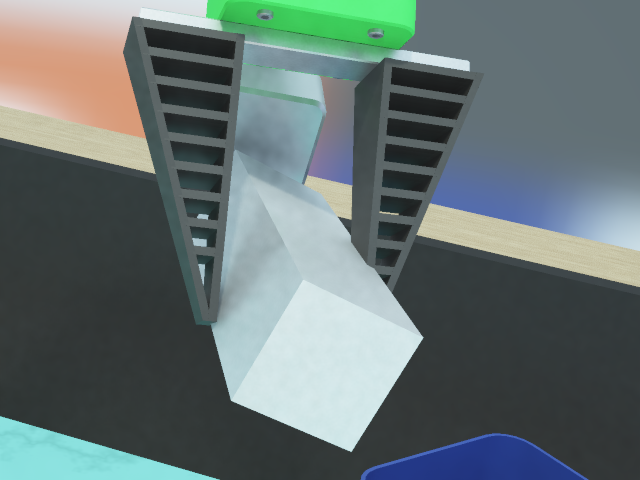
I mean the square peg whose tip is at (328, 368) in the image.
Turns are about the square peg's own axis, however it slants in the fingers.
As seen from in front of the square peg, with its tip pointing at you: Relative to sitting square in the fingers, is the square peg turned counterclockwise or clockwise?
clockwise
